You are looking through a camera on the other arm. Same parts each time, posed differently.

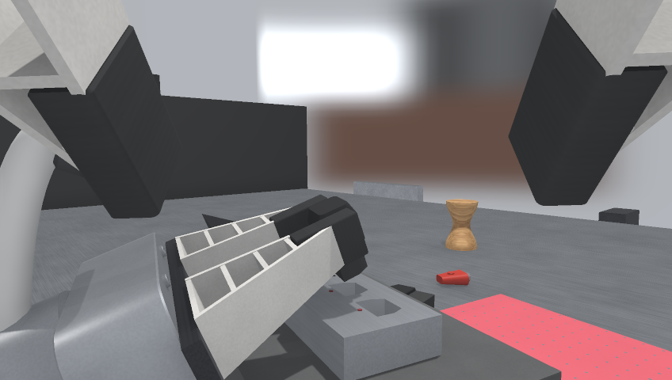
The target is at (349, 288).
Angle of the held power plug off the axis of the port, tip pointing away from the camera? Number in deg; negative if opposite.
14.2
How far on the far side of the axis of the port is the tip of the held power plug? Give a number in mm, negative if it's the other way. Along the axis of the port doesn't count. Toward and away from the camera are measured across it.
-5.2
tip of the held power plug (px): (349, 268)
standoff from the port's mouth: 11.4 mm

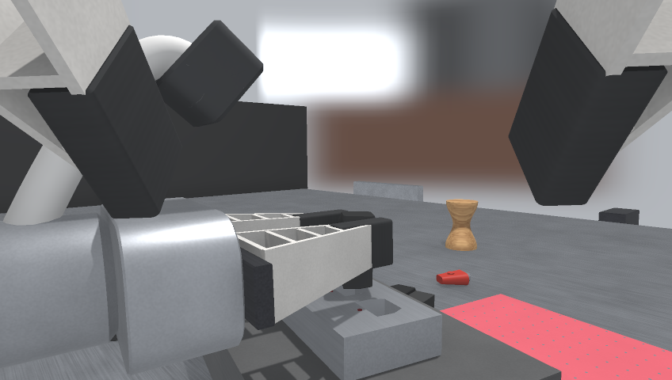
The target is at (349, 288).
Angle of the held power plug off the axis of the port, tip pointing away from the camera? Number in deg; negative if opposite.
-0.2
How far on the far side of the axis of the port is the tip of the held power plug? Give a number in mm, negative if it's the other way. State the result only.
-2.3
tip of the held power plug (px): (356, 282)
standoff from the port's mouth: 3.5 mm

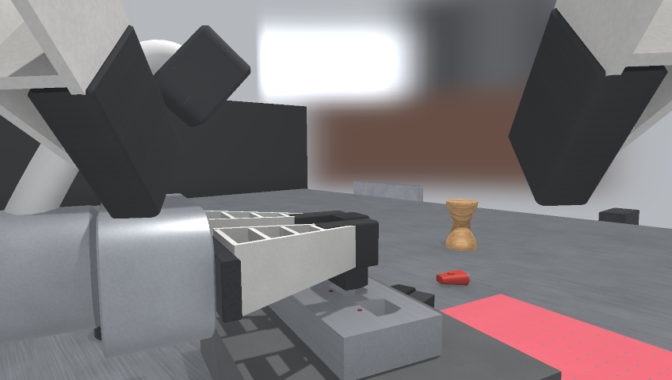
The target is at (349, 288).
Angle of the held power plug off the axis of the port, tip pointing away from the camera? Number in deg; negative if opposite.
0.0
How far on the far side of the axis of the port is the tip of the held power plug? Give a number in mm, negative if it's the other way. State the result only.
0.0
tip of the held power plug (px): (349, 283)
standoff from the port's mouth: 2.5 mm

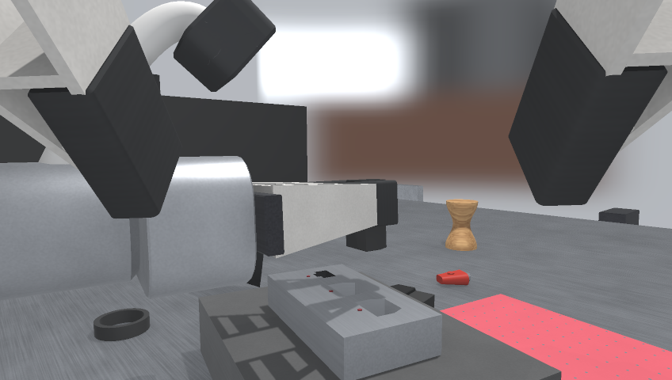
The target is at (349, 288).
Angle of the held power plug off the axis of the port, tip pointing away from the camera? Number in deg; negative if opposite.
-2.3
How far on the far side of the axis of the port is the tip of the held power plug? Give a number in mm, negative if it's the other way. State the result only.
6.1
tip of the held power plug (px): (367, 247)
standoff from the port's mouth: 19.0 mm

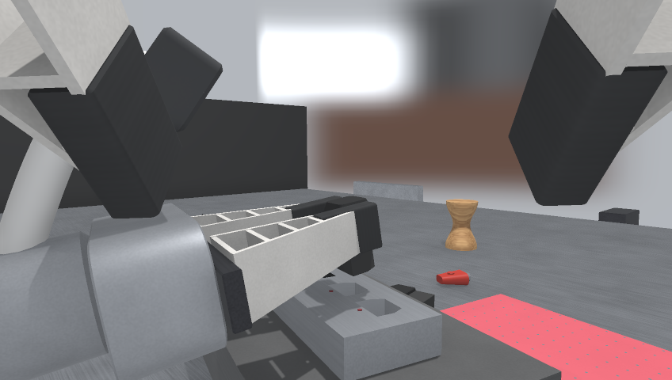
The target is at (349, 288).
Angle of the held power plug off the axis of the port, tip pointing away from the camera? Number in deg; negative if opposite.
3.9
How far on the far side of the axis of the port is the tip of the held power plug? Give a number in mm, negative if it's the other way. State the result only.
-1.2
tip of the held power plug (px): (355, 267)
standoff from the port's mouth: 10.5 mm

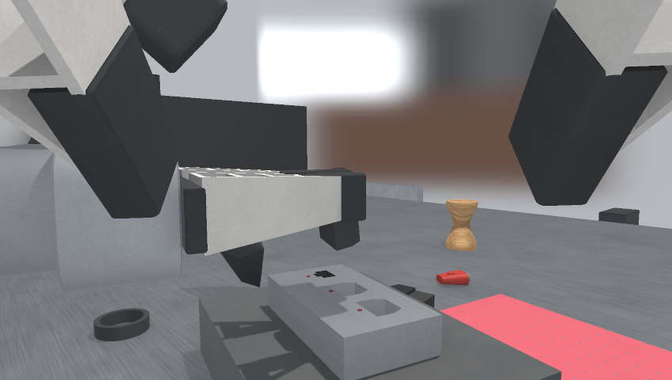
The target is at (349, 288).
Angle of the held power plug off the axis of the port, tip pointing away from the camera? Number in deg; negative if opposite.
11.9
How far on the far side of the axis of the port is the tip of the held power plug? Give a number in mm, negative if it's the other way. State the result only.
-1.9
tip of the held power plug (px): (340, 240)
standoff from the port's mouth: 24.1 mm

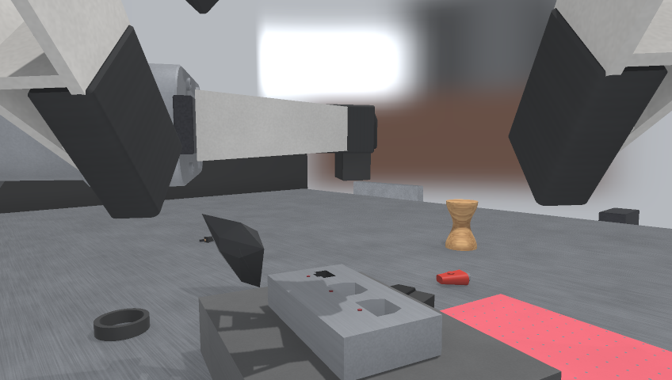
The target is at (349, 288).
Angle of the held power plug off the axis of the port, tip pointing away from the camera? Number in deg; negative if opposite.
1.7
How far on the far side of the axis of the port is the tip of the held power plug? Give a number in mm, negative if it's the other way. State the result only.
0.9
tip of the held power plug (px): (352, 178)
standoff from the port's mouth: 53.6 mm

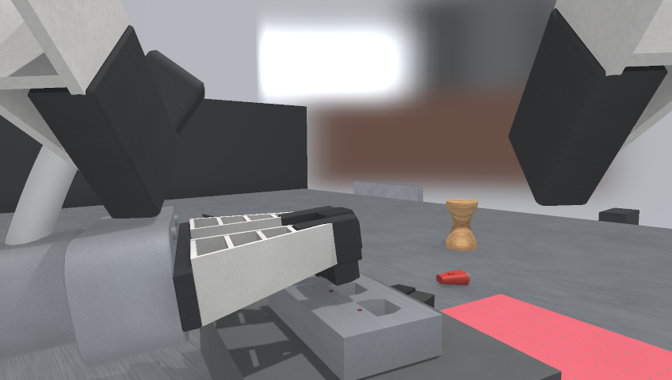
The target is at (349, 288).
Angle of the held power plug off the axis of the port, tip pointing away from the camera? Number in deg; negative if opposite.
2.3
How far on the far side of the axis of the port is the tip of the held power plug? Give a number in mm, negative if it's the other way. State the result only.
2.8
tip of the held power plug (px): (341, 277)
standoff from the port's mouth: 4.5 mm
